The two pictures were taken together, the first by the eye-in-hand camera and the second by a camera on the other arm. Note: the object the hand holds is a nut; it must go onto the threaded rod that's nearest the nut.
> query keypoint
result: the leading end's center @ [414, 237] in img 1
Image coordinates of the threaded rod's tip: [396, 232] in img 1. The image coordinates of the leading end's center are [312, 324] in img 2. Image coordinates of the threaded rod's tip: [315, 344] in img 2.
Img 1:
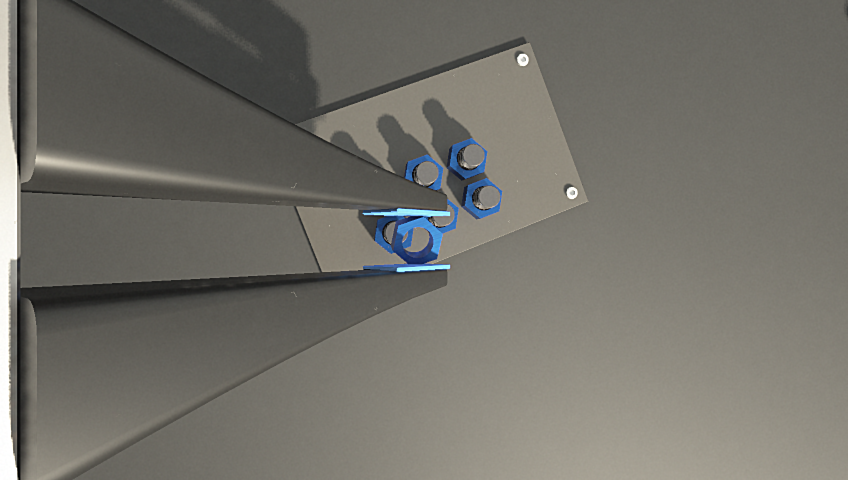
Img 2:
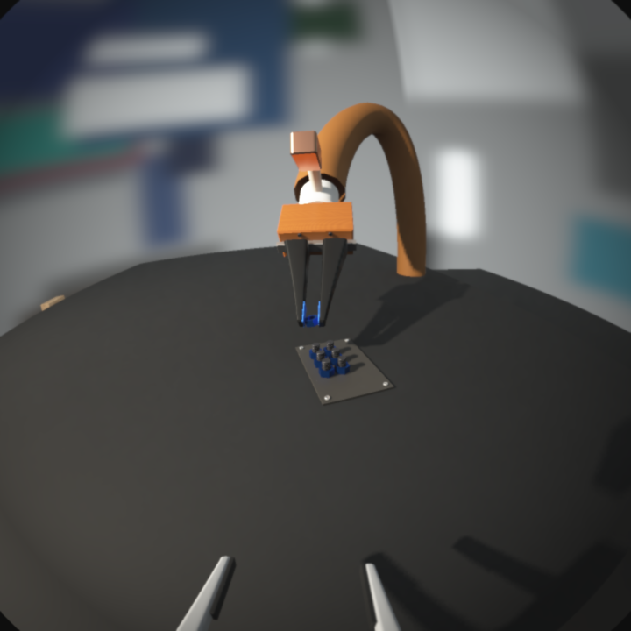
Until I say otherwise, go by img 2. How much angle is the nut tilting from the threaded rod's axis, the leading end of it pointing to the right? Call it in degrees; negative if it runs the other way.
12
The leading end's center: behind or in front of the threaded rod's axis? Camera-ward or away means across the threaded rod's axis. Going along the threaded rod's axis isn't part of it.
in front
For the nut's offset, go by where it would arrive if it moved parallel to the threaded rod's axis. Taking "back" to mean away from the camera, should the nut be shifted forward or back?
back
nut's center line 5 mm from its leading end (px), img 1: [417, 241]
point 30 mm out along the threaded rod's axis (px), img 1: [406, 231]
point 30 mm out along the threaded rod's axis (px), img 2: [314, 316]
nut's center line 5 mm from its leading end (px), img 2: [311, 319]
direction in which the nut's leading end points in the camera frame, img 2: [0.25, 0.90, 0.35]
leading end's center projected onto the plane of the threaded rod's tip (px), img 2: [313, 345]
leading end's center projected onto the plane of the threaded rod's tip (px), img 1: [405, 237]
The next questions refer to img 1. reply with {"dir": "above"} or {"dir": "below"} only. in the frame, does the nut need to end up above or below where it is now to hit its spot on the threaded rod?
{"dir": "above"}
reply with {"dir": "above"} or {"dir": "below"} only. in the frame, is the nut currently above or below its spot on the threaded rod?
{"dir": "below"}
